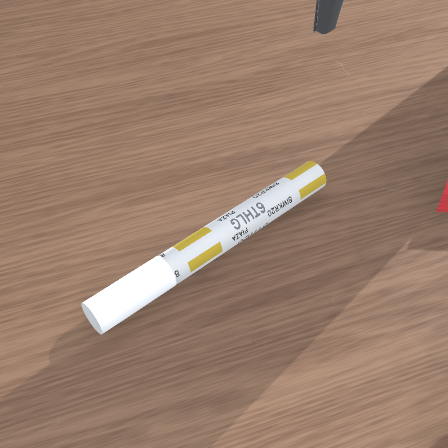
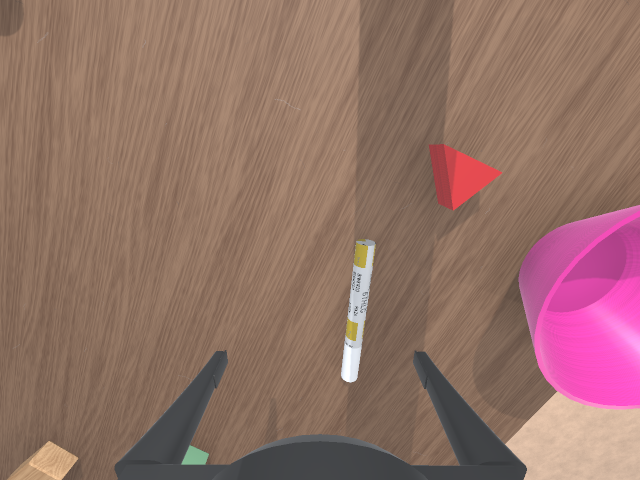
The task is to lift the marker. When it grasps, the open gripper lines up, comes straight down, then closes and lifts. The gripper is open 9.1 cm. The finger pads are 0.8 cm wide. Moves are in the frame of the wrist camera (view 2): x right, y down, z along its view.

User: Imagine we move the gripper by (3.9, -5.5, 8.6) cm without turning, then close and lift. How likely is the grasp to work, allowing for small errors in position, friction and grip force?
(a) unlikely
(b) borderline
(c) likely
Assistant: c
